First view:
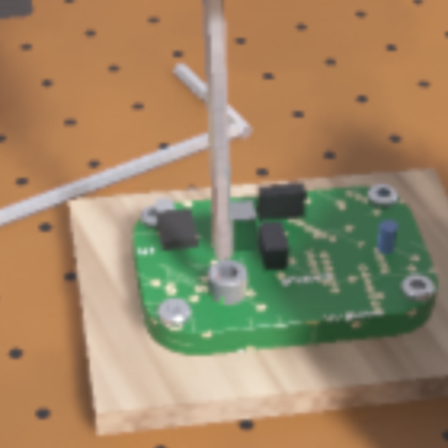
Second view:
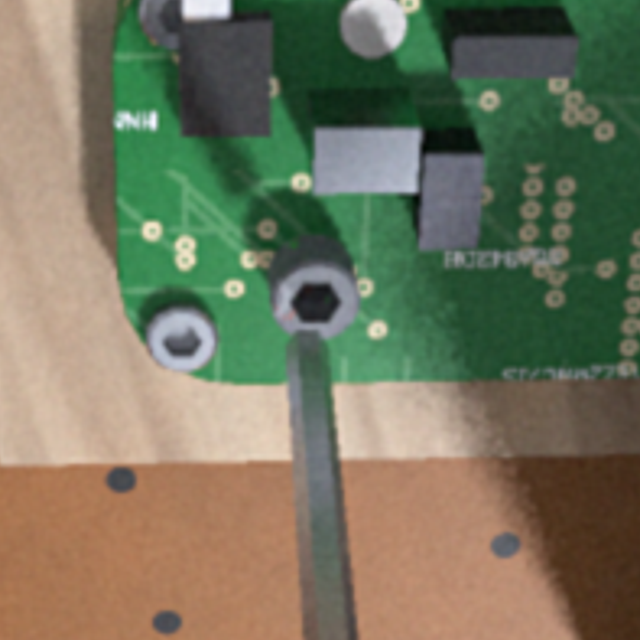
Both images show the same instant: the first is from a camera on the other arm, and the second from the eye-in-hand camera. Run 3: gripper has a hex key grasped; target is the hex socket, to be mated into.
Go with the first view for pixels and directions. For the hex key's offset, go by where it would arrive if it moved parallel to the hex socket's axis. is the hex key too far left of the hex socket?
yes
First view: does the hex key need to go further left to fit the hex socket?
no
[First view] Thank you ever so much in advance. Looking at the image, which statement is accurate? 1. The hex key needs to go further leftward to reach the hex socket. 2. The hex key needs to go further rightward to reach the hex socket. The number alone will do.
2
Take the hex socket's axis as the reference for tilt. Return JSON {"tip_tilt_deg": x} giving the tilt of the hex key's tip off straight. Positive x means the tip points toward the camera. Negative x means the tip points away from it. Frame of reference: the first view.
{"tip_tilt_deg": 3}
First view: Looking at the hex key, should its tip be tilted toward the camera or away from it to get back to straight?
away
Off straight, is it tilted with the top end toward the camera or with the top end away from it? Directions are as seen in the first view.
Top away
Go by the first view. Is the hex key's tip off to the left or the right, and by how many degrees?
The right, 3°
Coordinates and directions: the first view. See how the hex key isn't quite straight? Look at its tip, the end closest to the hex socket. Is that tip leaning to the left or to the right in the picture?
Right
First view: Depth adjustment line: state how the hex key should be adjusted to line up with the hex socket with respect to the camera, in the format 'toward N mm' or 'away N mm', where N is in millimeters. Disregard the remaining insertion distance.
away 1.4 mm
